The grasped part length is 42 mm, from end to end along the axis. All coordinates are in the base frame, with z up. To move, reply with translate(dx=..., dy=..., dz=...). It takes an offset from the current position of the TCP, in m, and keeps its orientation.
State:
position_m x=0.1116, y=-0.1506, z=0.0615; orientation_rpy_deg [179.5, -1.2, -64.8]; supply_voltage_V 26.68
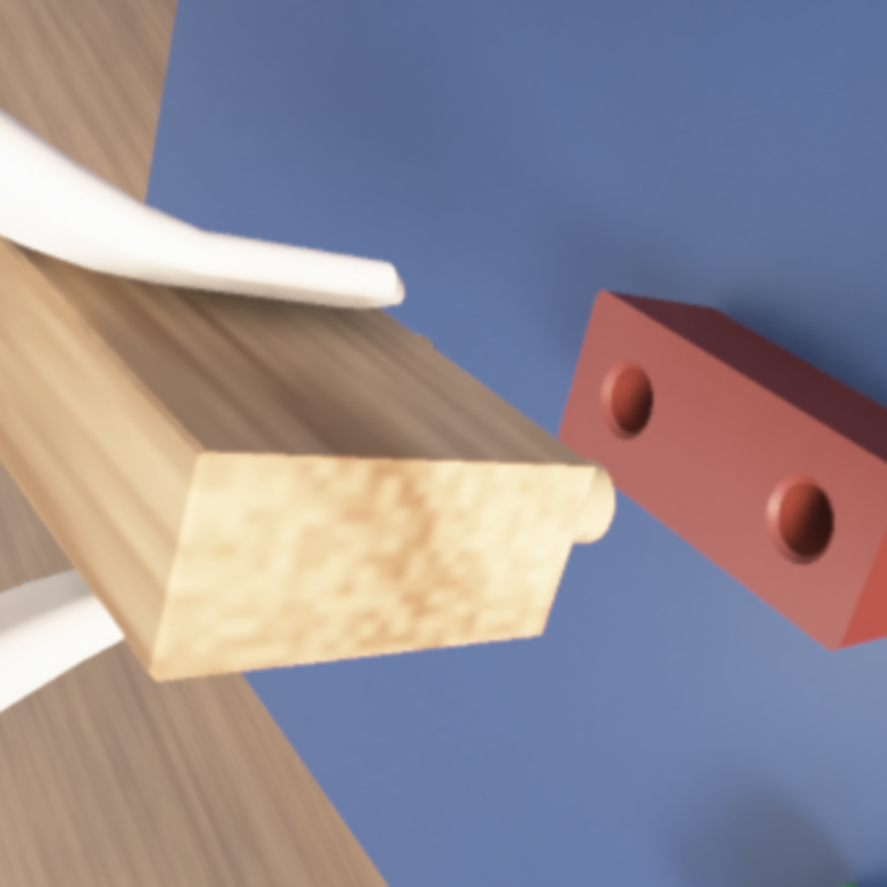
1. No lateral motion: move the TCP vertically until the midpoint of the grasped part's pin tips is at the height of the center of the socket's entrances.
translate(dx=0.0000, dy=0.0000, dz=-0.0258)

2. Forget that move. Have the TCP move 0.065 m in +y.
translate(dx=0.0000, dy=0.0650, dz=0.0000)
